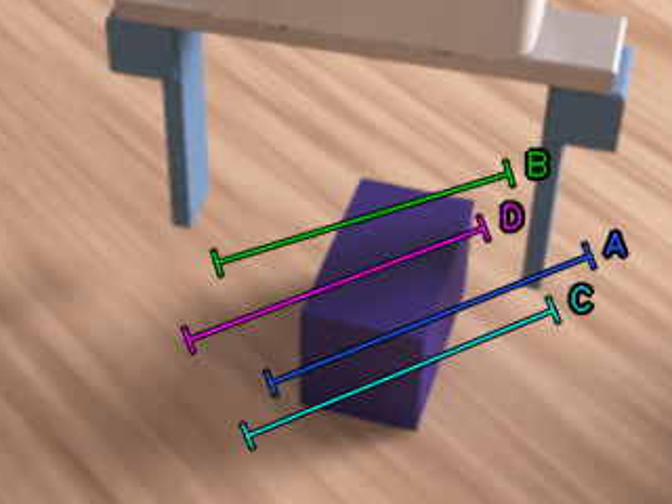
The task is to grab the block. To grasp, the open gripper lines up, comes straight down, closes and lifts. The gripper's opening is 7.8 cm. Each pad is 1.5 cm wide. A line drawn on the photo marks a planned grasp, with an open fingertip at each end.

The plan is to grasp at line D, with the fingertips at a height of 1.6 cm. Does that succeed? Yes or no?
Yes
